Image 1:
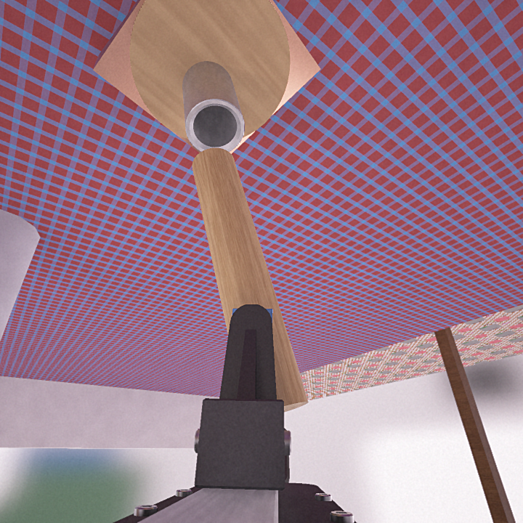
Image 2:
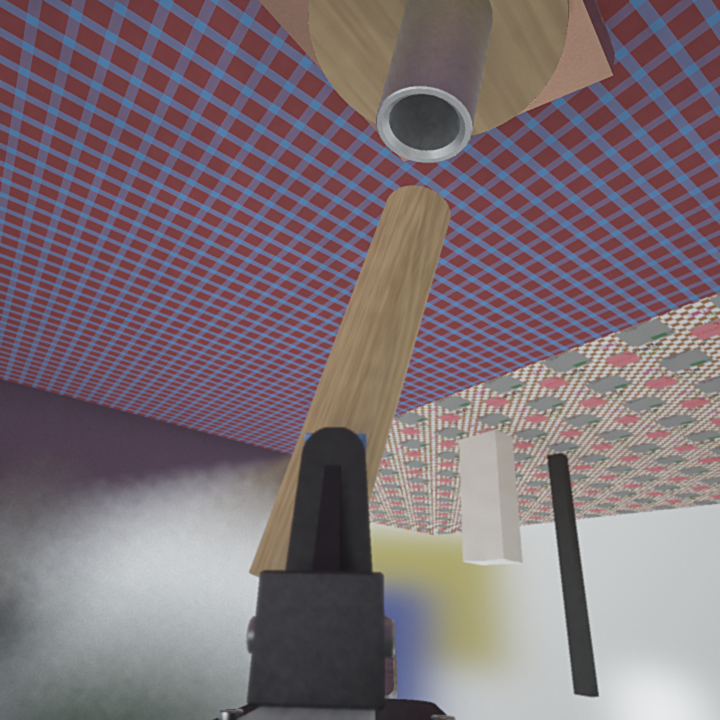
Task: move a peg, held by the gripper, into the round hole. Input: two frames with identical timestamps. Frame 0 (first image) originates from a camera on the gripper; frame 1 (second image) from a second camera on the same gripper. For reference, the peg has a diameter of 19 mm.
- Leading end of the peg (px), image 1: [213, 165]
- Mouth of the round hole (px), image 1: [215, 129]
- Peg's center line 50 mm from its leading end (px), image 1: [237, 258]
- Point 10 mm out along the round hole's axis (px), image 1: [217, 139]
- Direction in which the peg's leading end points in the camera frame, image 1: [-0.25, -0.84, 0.48]
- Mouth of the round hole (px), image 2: [423, 128]
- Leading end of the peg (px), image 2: [417, 212]
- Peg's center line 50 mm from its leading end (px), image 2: [370, 356]
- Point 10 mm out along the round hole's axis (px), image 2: [417, 154]
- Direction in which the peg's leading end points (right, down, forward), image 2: [0.29, -0.84, 0.46]
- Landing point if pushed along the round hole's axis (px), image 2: [435, 130]
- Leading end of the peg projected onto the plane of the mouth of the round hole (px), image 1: [208, 130]

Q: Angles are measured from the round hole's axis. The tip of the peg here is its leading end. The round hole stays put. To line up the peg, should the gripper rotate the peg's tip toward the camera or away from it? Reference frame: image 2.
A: Rotate the tip 9° toward the camera.

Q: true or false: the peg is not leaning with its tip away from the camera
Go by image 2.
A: false

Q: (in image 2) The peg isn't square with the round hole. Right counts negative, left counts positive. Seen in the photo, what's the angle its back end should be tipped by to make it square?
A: -5°

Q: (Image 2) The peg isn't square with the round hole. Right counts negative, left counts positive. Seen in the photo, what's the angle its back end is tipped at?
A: 5°

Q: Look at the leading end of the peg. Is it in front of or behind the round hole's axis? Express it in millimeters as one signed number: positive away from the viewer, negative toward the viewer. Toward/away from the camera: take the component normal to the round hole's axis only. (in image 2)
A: -0.2

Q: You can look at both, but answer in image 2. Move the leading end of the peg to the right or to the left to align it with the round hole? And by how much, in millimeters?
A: Left, 3.9 mm
